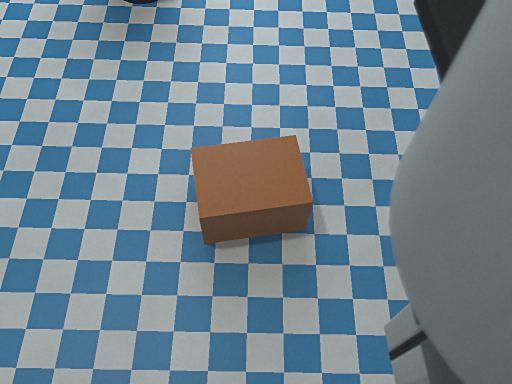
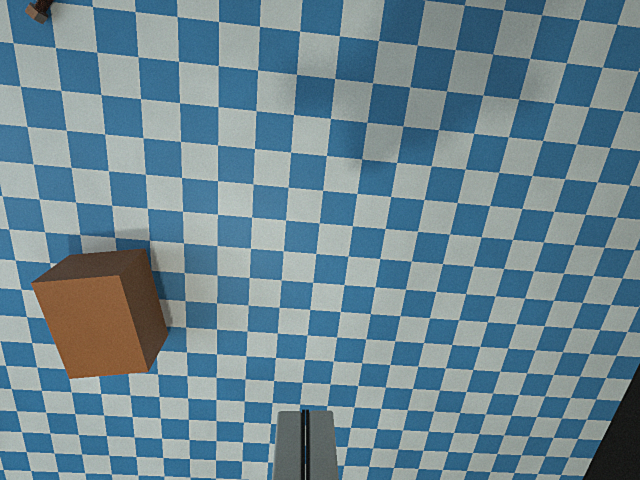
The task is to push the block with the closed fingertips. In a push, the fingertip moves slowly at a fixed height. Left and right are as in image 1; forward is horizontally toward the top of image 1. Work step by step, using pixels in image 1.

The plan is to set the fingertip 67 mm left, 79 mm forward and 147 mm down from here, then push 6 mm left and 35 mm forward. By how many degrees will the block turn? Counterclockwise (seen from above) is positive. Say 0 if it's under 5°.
Center of mass: (249, 189)
Path: (221, 270) to (214, 222)
Looking along the push, its line passes 28 mm left of the center of mass.
Pushing on the left turns it clockwise.
Answer: -32
